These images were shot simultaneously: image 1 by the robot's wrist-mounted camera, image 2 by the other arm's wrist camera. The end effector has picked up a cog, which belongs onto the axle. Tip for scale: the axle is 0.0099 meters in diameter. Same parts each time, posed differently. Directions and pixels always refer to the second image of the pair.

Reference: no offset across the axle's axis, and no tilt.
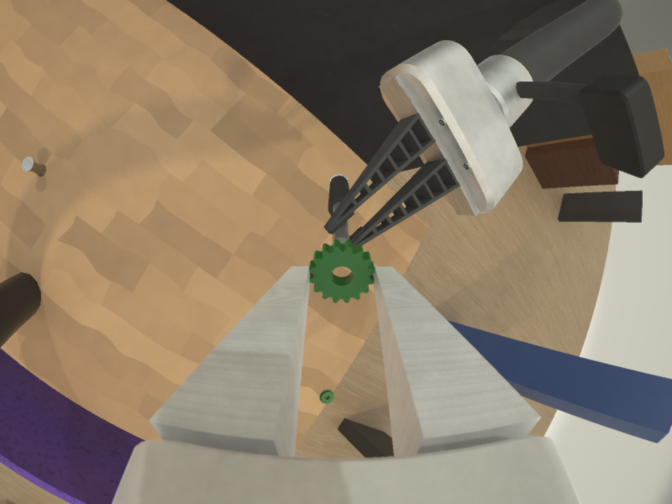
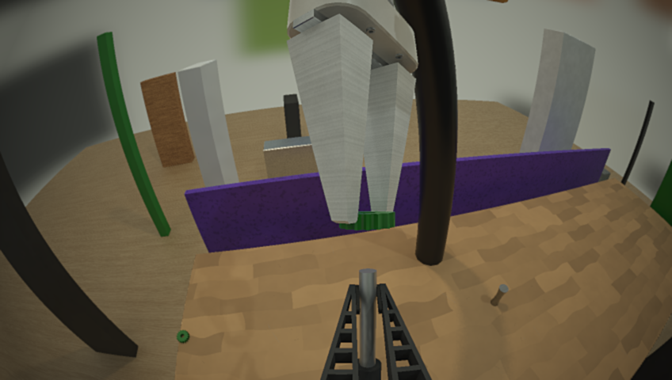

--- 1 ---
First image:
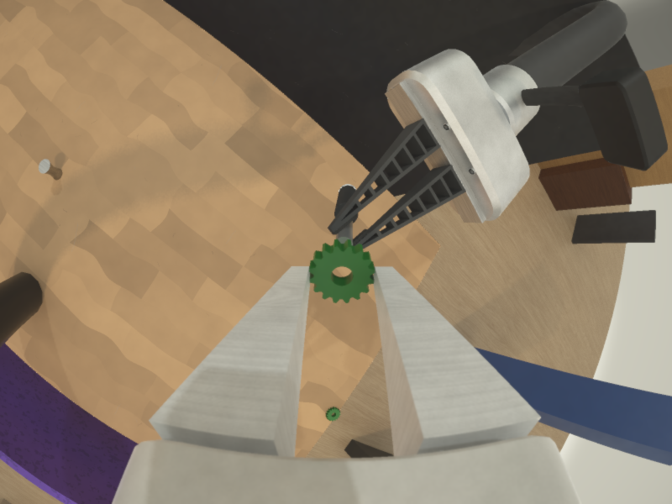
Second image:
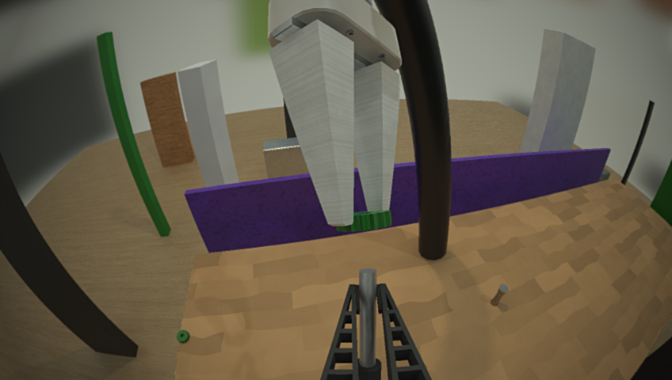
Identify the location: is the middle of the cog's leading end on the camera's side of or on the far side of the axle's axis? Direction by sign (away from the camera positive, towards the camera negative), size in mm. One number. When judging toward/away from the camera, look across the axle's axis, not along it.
+1.2
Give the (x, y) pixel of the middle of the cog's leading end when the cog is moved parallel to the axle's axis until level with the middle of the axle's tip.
(364, 270)
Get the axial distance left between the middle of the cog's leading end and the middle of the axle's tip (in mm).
24.4 mm

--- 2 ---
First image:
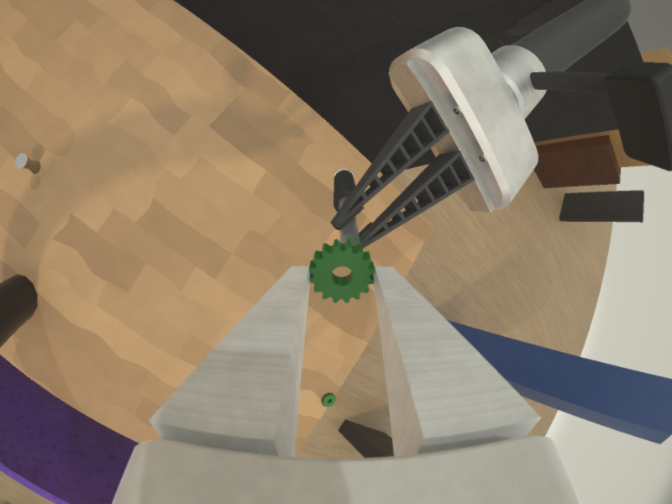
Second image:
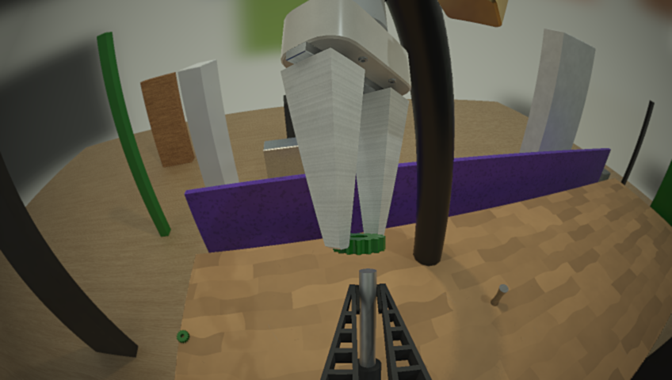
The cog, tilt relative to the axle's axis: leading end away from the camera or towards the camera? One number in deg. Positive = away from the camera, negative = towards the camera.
0
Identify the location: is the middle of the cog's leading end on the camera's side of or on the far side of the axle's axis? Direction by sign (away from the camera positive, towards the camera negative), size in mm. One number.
+7.9
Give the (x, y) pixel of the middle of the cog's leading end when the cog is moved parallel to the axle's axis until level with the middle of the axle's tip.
(359, 267)
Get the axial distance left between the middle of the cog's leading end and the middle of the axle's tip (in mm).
10.6 mm

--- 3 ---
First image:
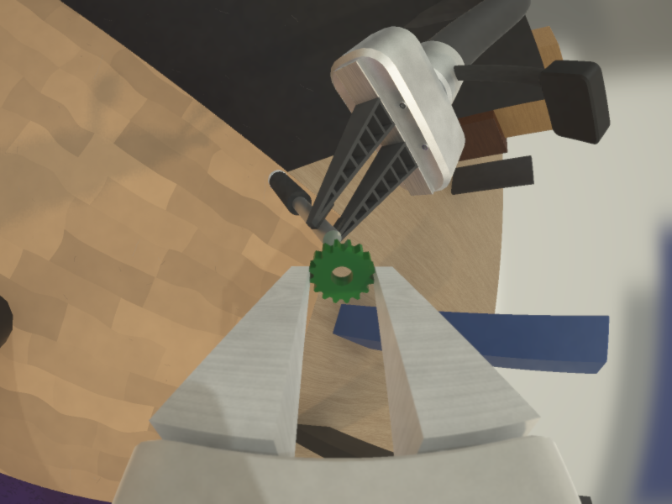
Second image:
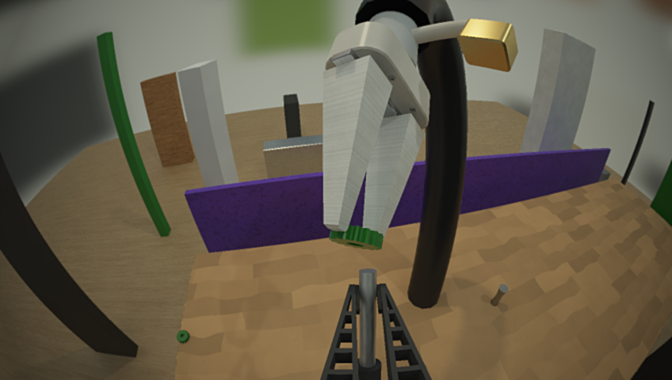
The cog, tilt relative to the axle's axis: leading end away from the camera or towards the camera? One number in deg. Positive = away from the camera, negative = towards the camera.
-18
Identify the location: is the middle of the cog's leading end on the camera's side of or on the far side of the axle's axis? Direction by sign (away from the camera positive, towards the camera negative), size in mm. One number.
+5.2
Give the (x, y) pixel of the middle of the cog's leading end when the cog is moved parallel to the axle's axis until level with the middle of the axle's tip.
(355, 268)
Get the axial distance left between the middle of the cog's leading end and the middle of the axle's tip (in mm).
14.2 mm

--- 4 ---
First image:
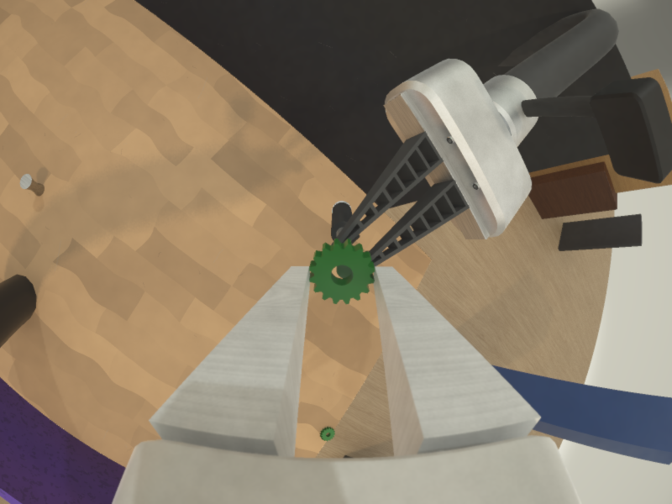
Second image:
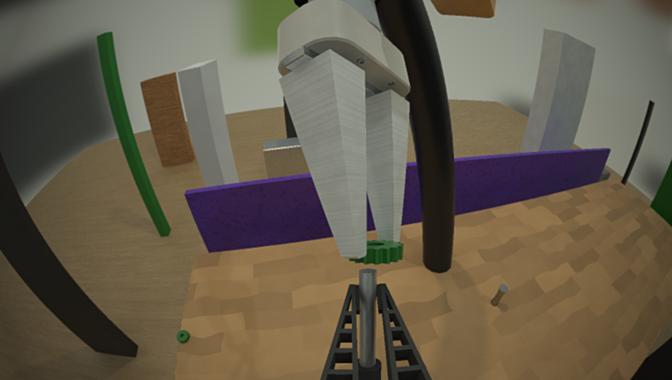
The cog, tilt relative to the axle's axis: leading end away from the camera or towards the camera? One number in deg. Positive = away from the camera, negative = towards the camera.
0
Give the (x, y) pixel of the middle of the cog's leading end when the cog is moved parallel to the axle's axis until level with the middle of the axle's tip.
(375, 270)
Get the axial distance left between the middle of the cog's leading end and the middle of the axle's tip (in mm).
7.2 mm
